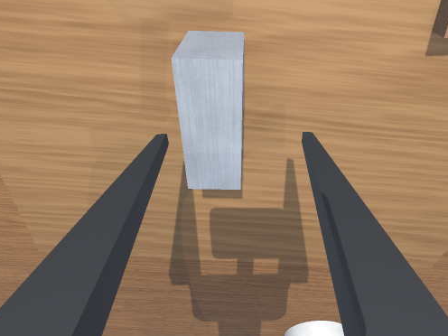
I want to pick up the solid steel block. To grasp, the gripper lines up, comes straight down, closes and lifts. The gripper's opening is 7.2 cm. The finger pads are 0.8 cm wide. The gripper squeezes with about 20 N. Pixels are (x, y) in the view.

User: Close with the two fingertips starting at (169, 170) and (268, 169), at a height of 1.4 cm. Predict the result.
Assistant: The fingers miss it, and close on air.
